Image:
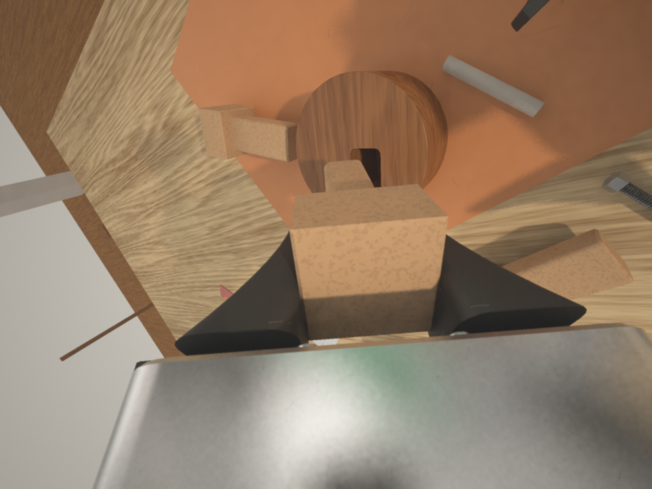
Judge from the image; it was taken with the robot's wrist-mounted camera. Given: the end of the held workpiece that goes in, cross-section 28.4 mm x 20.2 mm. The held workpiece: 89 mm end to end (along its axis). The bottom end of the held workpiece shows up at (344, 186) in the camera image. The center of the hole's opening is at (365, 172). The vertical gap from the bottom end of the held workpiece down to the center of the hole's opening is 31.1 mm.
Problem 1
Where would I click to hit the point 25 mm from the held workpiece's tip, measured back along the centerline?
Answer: (348, 203)
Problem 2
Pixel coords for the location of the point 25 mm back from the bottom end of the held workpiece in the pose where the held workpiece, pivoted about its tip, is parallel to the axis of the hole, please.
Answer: (318, 201)
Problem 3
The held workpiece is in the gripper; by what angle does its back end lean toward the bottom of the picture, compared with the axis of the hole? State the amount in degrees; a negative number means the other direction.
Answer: 18
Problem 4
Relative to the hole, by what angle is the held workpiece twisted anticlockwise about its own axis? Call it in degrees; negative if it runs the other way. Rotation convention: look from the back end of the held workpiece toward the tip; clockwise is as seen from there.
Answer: -2
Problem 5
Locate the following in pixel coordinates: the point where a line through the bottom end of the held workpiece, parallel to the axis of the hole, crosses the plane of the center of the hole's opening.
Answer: (368, 171)
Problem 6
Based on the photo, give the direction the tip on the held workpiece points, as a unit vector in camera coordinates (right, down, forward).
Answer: [-0.03, -0.49, 0.87]
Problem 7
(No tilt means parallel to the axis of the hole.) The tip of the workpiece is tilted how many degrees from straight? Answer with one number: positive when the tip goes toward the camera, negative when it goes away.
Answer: -29°
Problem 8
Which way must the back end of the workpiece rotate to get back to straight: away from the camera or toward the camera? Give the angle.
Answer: Away from the camera, 29°
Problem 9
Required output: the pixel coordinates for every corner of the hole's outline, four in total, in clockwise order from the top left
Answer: (349, 148), (380, 148), (381, 195), (352, 192)
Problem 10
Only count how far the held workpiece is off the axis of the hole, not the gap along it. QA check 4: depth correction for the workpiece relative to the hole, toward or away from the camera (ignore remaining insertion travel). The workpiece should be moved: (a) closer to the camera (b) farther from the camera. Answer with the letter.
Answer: b
